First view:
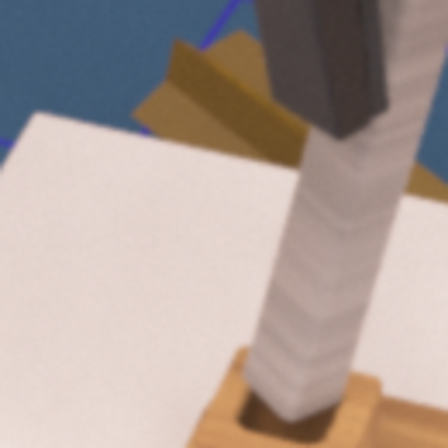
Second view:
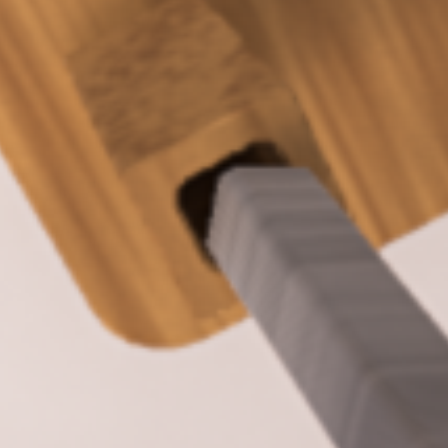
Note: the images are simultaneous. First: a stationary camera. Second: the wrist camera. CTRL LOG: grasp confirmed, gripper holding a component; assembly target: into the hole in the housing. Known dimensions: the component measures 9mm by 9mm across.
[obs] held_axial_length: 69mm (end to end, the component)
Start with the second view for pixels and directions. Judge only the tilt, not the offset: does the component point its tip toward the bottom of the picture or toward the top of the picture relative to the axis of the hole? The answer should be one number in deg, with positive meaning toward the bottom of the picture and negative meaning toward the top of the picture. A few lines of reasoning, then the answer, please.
Tip at (259, 210)
30 mm back along its center line: (420, 431)
If it were straight, that would be at (383, 384)
The difference has a component of 53.0 px toward the bottom of the picture
At about 12.84 px/mm, that's 53.0 / 12.84 = 4.1 mm
Its tail end leans asin(4.1 / 30) = 8° that way, so its tip points toward the top of the picture
So: -8
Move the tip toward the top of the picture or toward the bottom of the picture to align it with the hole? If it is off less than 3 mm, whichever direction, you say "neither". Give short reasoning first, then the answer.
Tip at (259, 210), hole at (243, 208)
Gap along the axis ≈ 2.1 mm
Pushed straight in, it lands at (253, 201)
Its miss has a component of 6.3 px toward the top of the picture
Scale that way ≈ 10.27 px/mm
Offset = 6.3 / 10.27 = 0.6 mm
So: neither
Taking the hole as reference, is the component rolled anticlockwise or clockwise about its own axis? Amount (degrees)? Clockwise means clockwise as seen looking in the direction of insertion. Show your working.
Across its tip, its midline runs from (212, 211) to (306, 209)
Matched to the hole, that would run from (215, 235) to (304, 186)
So it's rolled about 33° clockwise
So: 33° clockwise
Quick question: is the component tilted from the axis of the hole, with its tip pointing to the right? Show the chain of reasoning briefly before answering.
Tip at (259, 210)
30 mm back along its center line: (420, 431)
If it were straight, that would be at (383, 384)
The difference has a component of 44.5 px to the right
At about 14.06 px/mm, that's 44.5 / 14.06 = 3.2 mm
Its tail end leans asin(3.2 / 30) = 6° that way, so its tip points to the left
So: no
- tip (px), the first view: (292, 386)
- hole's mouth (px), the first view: (289, 406)
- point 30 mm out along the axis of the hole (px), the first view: (300, 196)
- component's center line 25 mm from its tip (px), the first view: (340, 219)
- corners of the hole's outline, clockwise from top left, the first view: (260, 367), (345, 388), (320, 446), (233, 424)
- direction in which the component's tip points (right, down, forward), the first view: [-0.17, 0.80, 0.58]
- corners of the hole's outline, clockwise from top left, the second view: (170, 189), (270, 136), (315, 226), (217, 278)
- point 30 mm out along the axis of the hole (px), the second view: (359, 377)
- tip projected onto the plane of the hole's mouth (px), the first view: (291, 400)
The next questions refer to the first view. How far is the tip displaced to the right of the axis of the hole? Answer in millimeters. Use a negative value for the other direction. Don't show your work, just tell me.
0.1
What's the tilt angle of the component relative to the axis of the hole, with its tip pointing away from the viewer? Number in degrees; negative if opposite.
1
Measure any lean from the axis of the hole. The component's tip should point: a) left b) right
b
